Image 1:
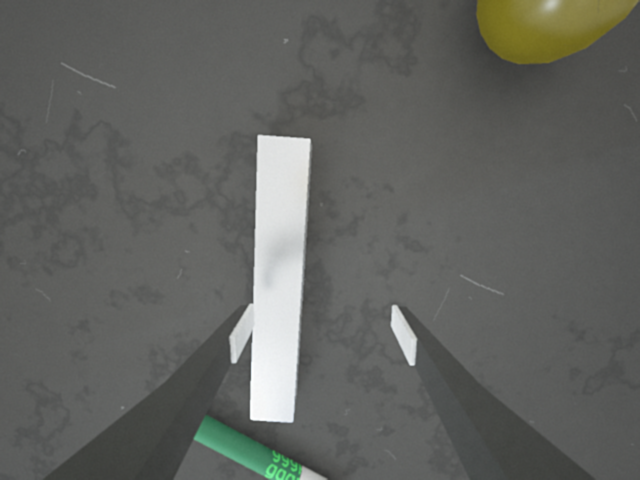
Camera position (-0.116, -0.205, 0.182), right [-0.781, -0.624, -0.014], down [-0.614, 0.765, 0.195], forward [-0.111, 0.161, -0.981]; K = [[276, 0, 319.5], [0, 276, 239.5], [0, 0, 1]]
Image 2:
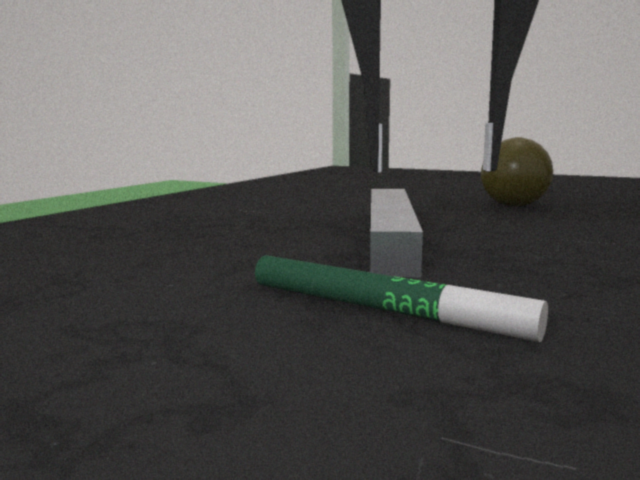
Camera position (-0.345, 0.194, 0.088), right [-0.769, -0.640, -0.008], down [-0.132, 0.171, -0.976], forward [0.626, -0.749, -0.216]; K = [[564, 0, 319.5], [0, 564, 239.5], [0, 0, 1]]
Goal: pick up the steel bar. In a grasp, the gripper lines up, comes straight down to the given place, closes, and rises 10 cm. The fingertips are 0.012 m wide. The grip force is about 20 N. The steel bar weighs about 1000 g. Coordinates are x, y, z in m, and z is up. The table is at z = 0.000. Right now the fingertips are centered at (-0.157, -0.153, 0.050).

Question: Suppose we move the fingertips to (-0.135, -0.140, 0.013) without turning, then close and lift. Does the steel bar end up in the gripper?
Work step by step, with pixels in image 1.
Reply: Open fingertips: (229, 282) and (339, 283)
Their height above the table: 0.013 m
Way in: clear.
The fingers overlap it by 0.013 m from their tips.
Width at the pads: 0.028 m
Once gripped, the pads press on it head-on.
Weight: about 1000 g
Center of mass: (280, 286), 0.002 m horizontally from the middle of where it's gripped
The pads can hold that.
Answer: Yes
